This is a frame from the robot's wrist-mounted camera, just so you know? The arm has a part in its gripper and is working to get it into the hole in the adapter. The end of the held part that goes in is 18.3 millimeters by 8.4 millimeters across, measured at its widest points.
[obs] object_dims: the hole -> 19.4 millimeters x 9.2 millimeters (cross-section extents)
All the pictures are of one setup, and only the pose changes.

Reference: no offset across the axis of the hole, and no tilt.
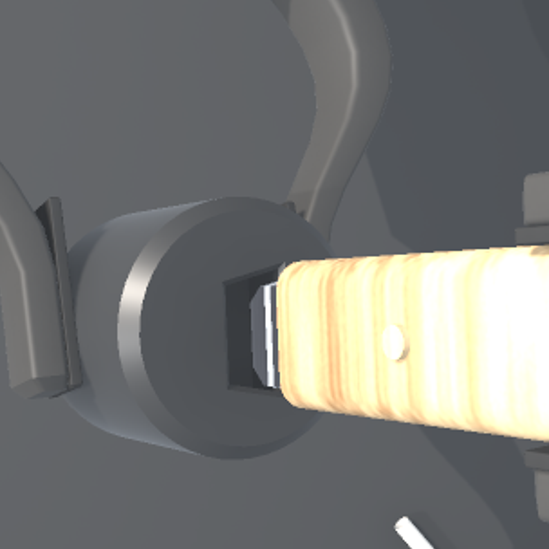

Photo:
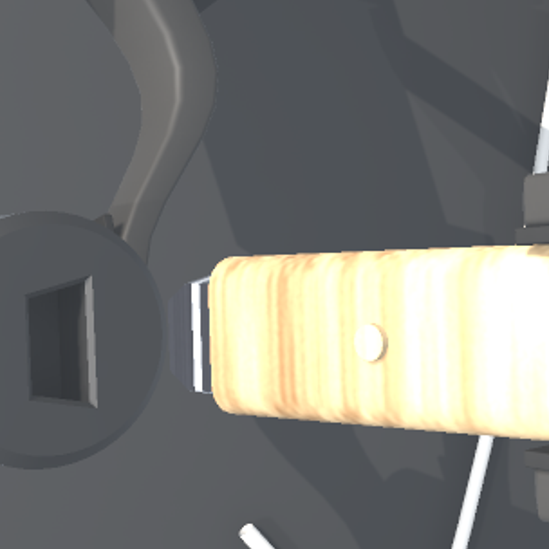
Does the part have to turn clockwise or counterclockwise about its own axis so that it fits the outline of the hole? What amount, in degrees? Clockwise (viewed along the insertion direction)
0°
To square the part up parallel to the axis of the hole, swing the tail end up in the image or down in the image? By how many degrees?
0°
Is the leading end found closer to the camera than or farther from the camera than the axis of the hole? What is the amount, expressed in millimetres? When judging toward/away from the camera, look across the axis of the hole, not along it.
Farther, 3 mm
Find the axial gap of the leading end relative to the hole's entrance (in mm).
29 mm

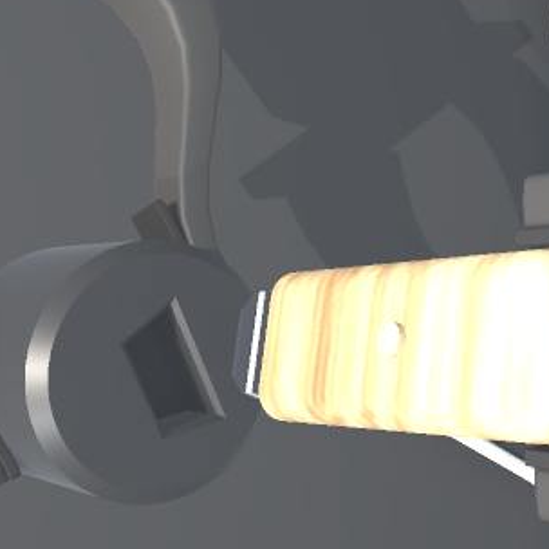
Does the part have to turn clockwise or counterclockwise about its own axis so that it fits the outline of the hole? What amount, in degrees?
Counterclockwise, 35°
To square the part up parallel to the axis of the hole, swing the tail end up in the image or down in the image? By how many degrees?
Down, 2°
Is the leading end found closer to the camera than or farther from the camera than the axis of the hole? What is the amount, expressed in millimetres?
Farther, 6 mm
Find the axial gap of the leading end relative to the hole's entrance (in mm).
12 mm

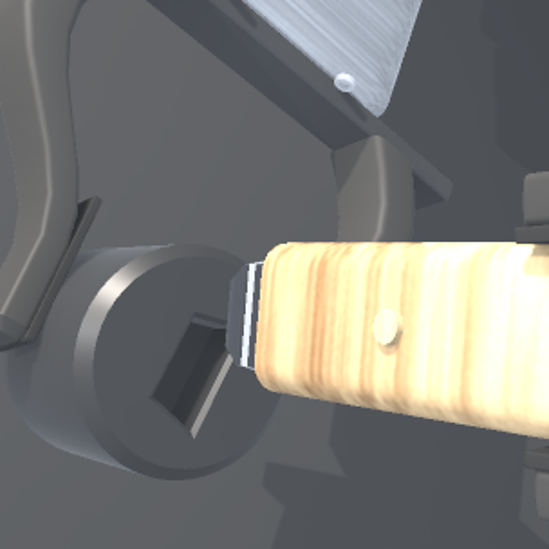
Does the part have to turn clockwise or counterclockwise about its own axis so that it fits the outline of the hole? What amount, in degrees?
Clockwise, 25°
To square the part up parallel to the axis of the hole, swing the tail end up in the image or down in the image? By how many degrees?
Up, 1°
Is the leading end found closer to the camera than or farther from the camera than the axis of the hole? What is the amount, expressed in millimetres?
Closer, 7 mm
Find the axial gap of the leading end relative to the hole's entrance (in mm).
26 mm

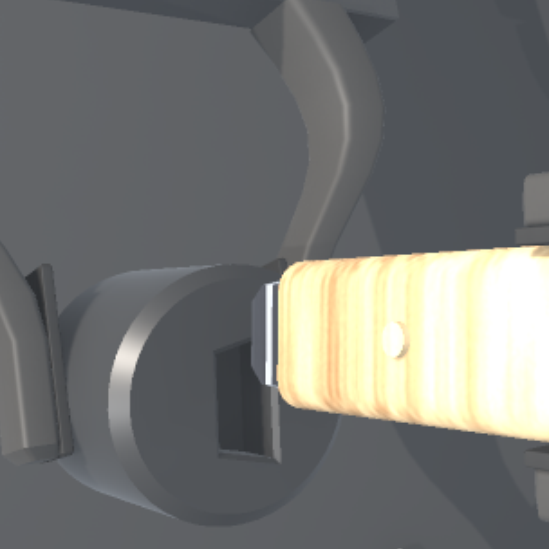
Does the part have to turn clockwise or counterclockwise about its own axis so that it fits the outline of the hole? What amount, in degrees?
Counterclockwise, 3°
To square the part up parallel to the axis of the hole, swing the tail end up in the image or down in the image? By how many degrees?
0°
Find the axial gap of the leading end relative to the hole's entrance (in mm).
5 mm

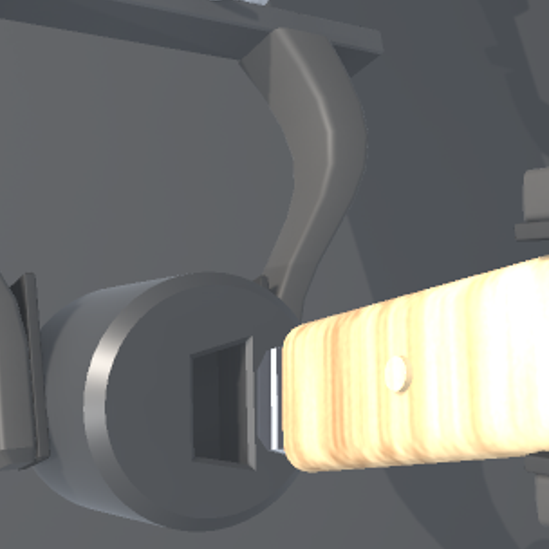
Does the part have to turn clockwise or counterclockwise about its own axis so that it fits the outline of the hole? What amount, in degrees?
Counterclockwise, 5°
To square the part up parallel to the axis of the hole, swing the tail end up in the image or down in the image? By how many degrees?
Down, 6°
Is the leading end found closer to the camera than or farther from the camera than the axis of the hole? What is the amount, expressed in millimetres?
Farther, 3 mm
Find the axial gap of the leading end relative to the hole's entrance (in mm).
11 mm

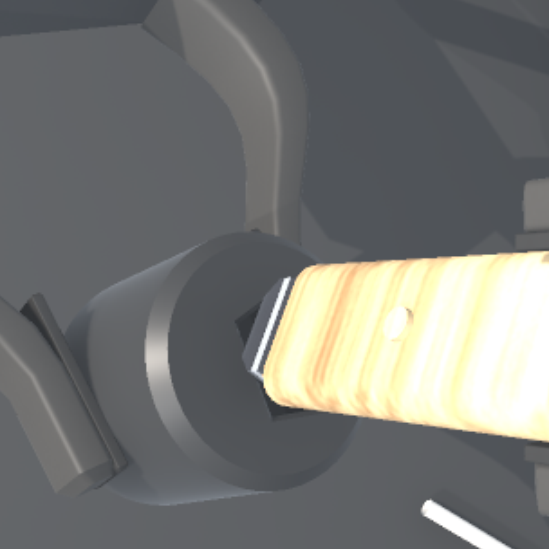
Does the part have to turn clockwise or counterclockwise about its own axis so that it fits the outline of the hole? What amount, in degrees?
Counterclockwise, 40°
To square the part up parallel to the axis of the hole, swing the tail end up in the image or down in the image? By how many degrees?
Up, 10°
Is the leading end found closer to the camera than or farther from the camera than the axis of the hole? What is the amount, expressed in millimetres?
Closer, 2 mm
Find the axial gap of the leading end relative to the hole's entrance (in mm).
2 mm

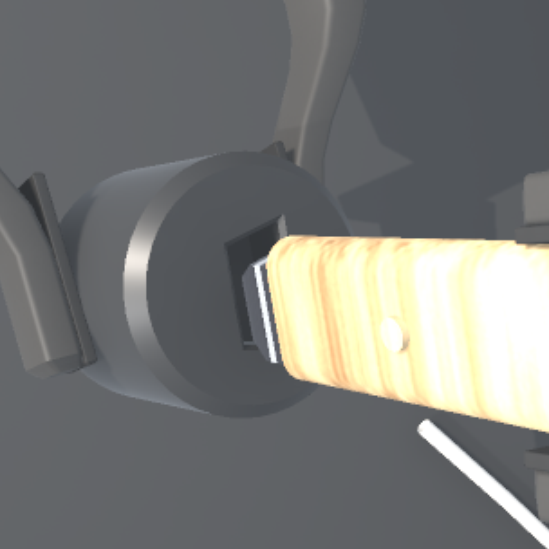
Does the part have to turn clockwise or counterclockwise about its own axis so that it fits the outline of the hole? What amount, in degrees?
Clockwise, 1°
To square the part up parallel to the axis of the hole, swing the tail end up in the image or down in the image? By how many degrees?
Up, 2°
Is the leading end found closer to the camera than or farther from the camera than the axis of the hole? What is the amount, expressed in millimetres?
0 mm
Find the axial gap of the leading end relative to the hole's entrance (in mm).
0 mm
